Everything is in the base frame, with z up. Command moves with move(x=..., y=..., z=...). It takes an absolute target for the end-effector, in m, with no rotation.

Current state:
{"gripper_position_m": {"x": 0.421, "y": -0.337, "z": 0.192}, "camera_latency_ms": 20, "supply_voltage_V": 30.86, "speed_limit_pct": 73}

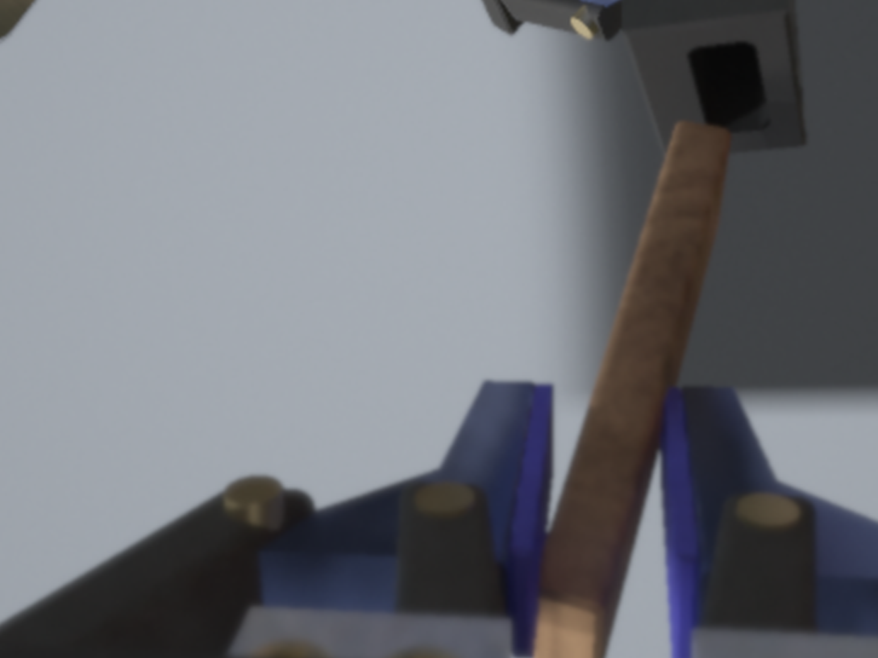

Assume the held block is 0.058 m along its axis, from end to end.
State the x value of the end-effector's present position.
0.421 m
